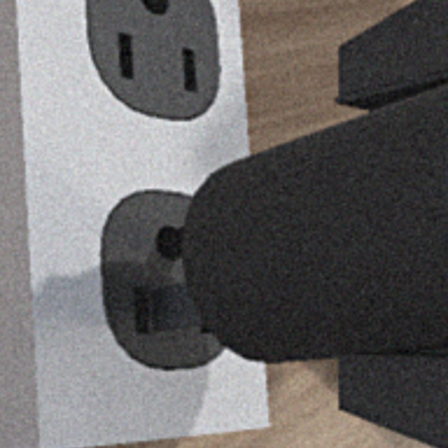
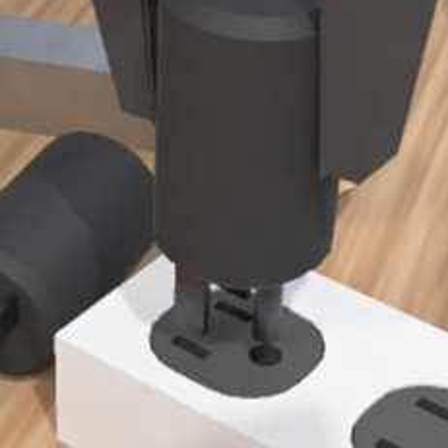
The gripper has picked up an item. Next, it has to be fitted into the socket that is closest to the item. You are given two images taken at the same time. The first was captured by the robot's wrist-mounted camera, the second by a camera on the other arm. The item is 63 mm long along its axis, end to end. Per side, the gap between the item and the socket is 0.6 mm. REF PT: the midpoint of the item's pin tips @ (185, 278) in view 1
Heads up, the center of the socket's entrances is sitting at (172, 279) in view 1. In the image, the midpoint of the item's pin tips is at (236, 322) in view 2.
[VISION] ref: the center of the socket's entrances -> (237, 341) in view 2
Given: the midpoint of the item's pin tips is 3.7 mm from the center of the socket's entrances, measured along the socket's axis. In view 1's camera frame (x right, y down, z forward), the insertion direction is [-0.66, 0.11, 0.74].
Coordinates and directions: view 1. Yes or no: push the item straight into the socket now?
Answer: Yes. It's lined up and straight, so slide it straight in.
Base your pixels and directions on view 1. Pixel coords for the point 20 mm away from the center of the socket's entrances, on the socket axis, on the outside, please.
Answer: (255, 260)
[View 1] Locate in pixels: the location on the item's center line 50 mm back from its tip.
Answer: (444, 221)
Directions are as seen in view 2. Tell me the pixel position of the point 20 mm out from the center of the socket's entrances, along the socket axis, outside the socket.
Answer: (244, 245)
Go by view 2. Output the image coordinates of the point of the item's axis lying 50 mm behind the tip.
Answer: (255, 58)
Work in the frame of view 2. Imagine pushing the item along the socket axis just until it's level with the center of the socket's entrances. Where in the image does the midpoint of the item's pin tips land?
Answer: (235, 339)
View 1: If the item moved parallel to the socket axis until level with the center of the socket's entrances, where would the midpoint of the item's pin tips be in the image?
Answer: (172, 281)
